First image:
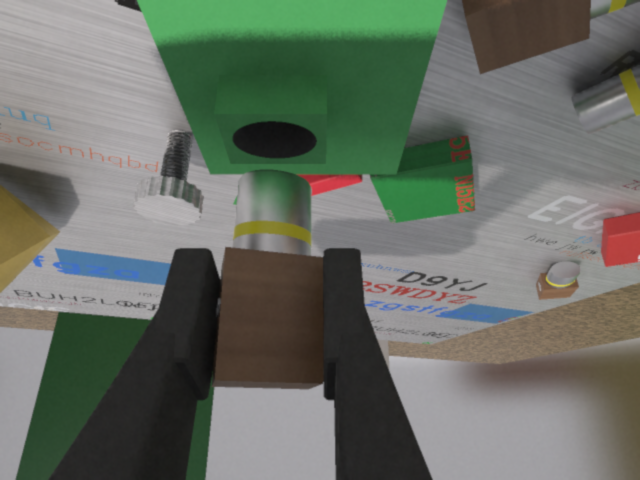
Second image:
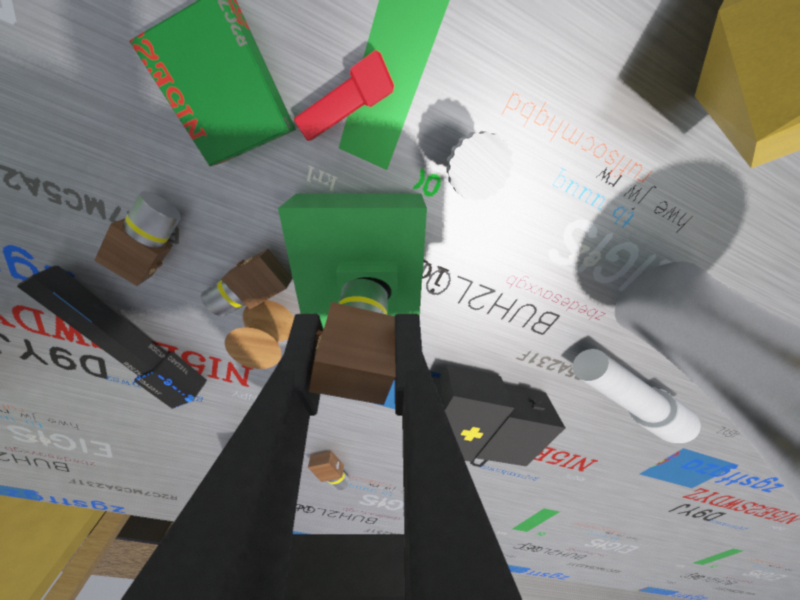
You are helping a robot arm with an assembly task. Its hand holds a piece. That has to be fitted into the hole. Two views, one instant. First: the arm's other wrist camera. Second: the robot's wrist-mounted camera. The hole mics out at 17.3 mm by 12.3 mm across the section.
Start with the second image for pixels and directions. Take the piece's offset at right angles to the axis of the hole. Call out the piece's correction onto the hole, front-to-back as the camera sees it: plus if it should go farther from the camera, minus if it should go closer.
+4.2 mm

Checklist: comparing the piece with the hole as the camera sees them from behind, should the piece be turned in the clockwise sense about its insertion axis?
No

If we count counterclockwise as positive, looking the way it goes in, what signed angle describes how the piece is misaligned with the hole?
-16°

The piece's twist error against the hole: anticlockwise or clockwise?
The twist error is clockwise.

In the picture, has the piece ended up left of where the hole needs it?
Yes

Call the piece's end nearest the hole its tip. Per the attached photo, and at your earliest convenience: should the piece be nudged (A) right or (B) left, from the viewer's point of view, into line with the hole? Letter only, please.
A

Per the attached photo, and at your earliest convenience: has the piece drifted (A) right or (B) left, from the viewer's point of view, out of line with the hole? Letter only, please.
B

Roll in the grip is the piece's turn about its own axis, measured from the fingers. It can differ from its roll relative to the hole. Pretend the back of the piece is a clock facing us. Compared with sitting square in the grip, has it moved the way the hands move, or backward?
It has moved the way the hands move, 16°.

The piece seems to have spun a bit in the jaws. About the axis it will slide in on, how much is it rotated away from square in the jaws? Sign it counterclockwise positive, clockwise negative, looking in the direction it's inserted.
-16°
